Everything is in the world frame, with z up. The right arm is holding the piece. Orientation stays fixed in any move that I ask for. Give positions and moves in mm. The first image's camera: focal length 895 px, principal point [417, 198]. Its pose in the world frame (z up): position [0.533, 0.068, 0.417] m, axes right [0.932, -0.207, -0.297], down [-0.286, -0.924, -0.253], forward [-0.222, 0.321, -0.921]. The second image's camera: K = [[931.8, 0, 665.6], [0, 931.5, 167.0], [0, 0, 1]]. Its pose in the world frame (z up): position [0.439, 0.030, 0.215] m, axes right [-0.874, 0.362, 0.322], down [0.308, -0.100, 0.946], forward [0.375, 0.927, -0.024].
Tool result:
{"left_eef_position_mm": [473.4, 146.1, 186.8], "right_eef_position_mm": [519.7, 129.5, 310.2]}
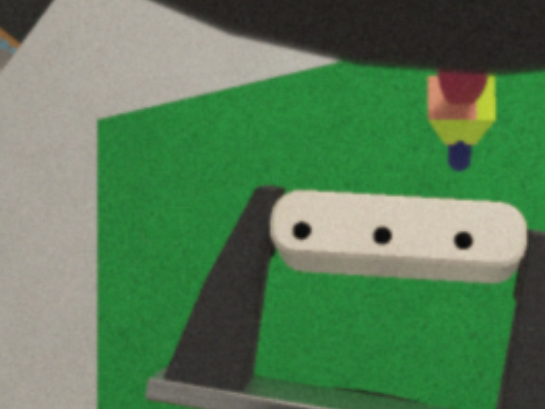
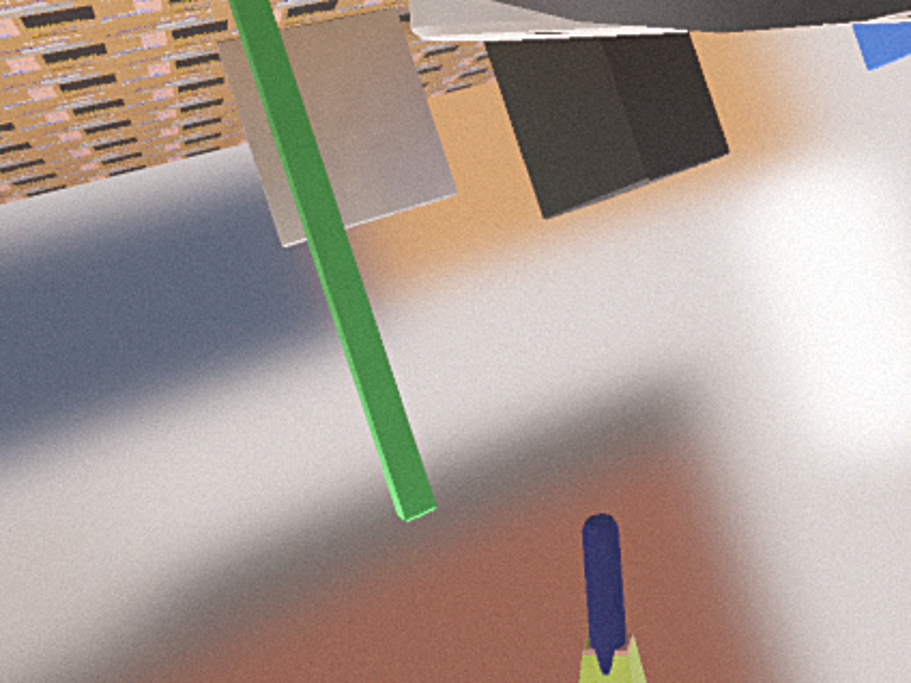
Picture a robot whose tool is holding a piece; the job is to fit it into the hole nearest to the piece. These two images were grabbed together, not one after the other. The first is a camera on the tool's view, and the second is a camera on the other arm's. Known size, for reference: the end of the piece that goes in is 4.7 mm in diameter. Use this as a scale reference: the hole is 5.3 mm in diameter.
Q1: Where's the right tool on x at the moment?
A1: 519.7 mm
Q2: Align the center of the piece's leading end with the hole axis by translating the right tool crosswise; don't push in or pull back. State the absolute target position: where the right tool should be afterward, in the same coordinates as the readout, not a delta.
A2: [523.7, 130.1, 308.9]
